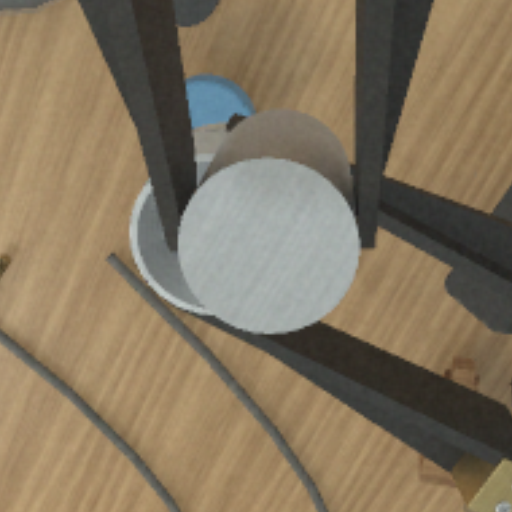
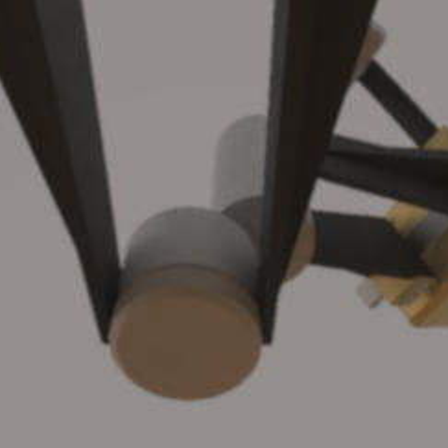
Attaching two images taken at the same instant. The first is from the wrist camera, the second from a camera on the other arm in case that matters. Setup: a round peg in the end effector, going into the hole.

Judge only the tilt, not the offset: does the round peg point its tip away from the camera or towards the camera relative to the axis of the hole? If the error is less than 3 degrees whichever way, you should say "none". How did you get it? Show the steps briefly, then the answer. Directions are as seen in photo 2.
Tip at (261, 244)
50 mm back along its center line: (259, 164)
If it were straight, that would be at (255, 158)
The difference has a component of 5.2 px away from the camera
At about 2.89 px/mm, that's 5.2 / 2.89 = 1.8 mm
Its back end leans asin(1.8 / 50) = 2° that way, so its tip points towards the camera
Answer: none
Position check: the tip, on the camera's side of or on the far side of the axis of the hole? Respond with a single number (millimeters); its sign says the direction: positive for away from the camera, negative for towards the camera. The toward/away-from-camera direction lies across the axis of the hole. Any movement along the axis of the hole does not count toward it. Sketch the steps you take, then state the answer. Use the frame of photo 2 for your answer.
Photo 2: tip at (261, 244), hole at (191, 264)
Photo 1: tip at (281, 178), hole at (214, 237)
Let g be the gap along the axis, d the offset away from photo 2's camera, and s the offset to the right in photo 2
s ≈ 18.9 mm
In photo 2 it looks 6.8 mm out along the axis: 0.57 g - 0.82 d + 0.07 s = 6.8
In photo 1 it looks 10.3 mm across the axis (right is positive): -0.96 d + 0.27 s = 10.3
Solving: g = 1.8 mm, d = -5.4 mm
Answer: -5.4
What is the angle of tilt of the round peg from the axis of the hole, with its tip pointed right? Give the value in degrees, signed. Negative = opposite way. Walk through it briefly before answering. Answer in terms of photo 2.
Tip at (261, 244)
50 mm back along its center line: (259, 164)
If it were straight, that would be at (255, 158)
The difference has a component of 3.4 px right
At about 3.11 px/mm, that's 3.4 / 3.11 = 1.1 mm
Its back end leans asin(1.1 / 50) = 1° that way, so its tip points left
Answer: -1
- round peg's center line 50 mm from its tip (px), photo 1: (270, 240)
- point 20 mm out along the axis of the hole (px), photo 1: (206, 266)
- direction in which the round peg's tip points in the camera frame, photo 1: [0.00, -0.31, 0.95]
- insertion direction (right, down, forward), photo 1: [-0.02, -0.35, 0.94]
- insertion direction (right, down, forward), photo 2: [-0.01, 0.67, -0.74]
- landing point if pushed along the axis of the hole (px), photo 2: (261, 247)
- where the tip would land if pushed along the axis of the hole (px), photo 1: (281, 176)
